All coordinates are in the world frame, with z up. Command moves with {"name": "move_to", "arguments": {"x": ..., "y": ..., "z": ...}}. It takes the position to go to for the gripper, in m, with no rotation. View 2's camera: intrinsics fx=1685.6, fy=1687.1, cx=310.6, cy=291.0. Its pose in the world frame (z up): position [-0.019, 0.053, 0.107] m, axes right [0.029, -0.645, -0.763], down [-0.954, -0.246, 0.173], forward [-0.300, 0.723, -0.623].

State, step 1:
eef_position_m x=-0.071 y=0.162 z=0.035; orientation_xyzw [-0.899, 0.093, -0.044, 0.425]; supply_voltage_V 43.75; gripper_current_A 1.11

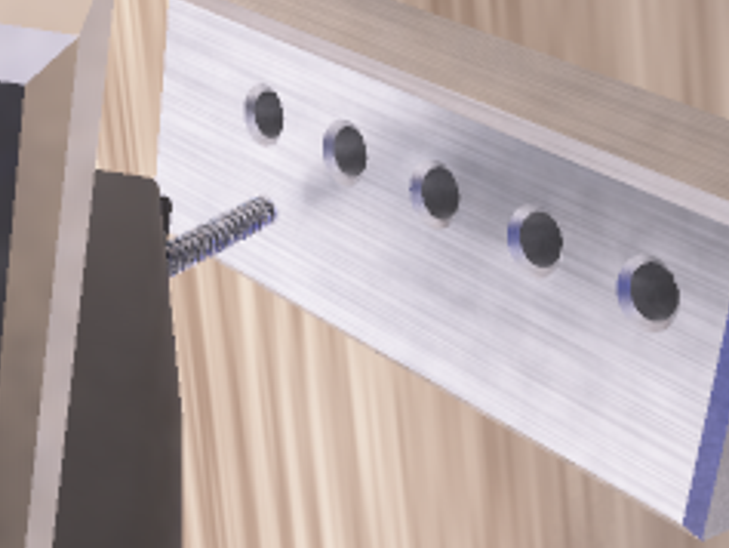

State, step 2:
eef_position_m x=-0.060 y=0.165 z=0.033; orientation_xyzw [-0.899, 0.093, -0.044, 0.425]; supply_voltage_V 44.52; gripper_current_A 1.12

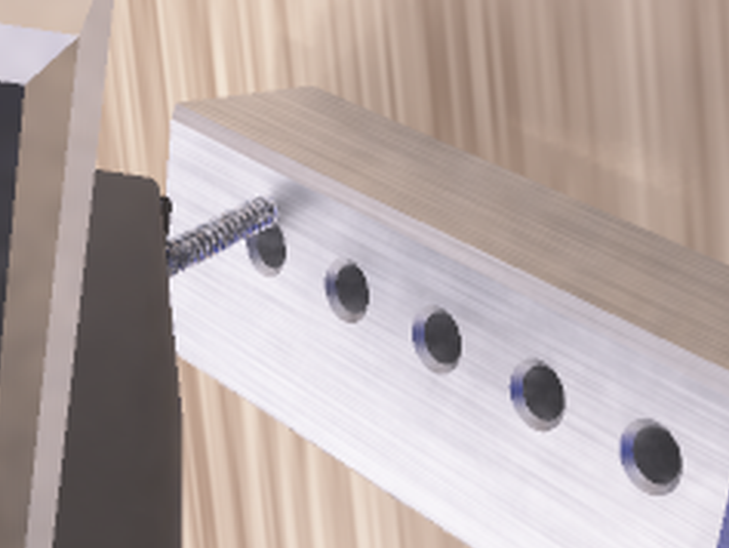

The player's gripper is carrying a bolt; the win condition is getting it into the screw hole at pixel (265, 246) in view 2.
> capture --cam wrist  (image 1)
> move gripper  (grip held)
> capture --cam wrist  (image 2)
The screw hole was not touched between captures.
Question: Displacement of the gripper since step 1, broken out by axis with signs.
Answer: x=0.011 y=0.003 z=-0.002
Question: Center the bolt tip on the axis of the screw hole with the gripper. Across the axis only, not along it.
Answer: {"name": "move_to", "arguments": {"x": -0.064, "y": 0.166, "z": 0.033}}
